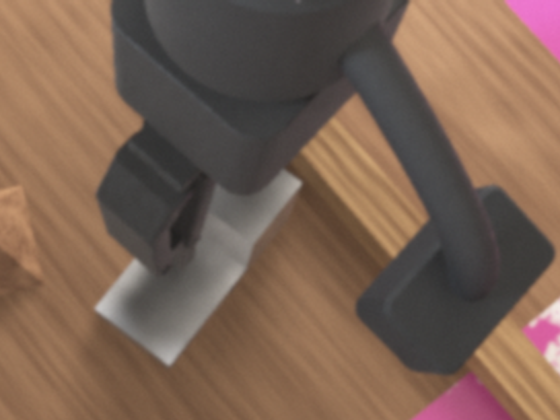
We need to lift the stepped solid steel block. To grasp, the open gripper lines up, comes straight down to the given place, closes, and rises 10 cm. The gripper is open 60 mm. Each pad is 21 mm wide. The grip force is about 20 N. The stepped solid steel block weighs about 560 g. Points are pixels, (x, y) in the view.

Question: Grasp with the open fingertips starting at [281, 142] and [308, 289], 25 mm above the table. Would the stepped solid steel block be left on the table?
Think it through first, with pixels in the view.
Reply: Way in: clear.
The fingers overlap it by 20 mm from their tips.
They meet a corner or a slope.
That's too steep for friction to hold.
Answer: Yes
